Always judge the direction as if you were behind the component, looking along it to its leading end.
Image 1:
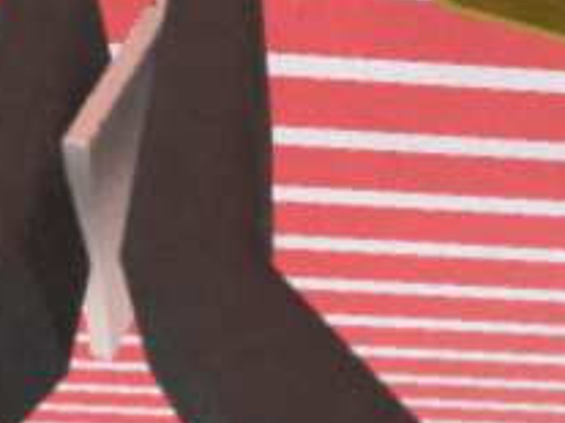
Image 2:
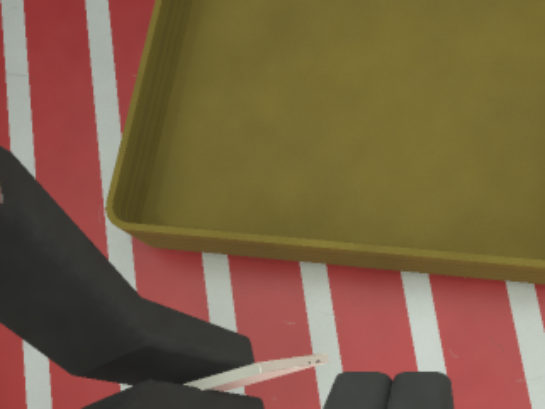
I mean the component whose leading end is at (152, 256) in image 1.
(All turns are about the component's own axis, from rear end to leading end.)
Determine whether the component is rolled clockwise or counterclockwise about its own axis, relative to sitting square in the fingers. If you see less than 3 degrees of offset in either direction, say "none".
clockwise
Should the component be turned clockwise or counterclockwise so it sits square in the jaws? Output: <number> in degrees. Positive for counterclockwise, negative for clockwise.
+15
